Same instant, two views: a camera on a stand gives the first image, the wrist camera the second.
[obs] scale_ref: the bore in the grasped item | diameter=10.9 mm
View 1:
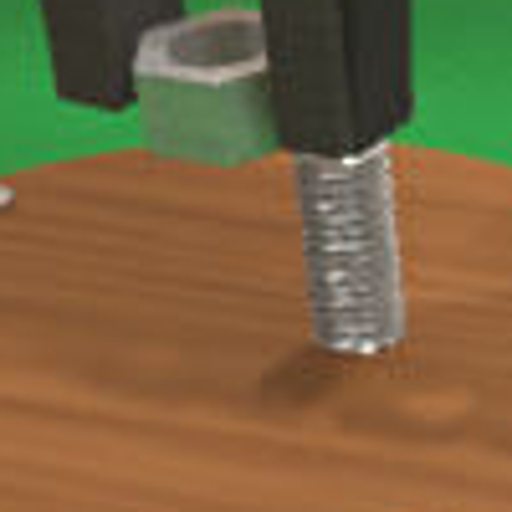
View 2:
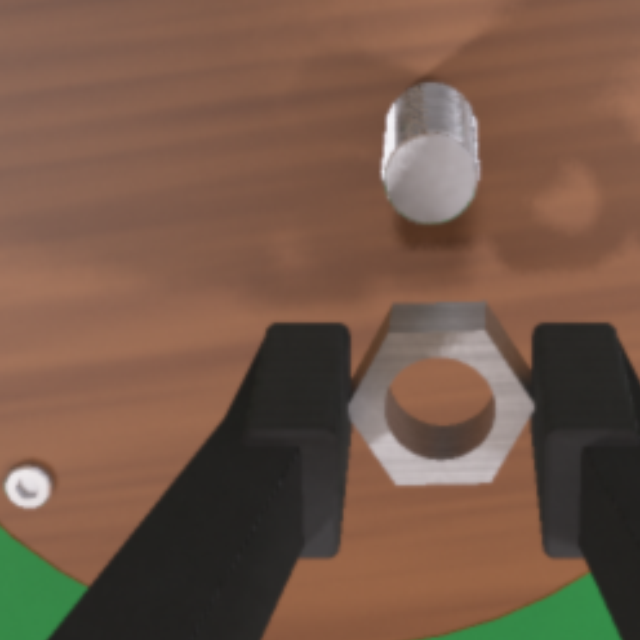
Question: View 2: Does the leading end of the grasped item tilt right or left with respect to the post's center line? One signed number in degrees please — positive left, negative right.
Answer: -2

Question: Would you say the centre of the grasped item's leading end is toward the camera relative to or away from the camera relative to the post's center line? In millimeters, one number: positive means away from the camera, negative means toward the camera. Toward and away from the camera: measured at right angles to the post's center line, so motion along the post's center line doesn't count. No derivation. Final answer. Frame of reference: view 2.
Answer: 17.7

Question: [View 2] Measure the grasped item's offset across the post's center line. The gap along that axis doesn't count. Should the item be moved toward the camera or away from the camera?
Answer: toward the camera
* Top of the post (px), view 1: (338, 141)
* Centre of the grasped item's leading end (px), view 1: (234, 128)
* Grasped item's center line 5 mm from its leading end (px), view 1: (227, 79)
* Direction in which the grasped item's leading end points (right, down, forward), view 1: [0.09, 0.81, 0.58]
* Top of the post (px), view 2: (430, 179)
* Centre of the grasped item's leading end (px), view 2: (442, 376)
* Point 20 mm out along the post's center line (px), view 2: (429, 242)
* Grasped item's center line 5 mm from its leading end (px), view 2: (441, 395)
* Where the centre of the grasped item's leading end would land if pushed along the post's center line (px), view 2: (442, 342)
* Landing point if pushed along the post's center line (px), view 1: (246, 217)
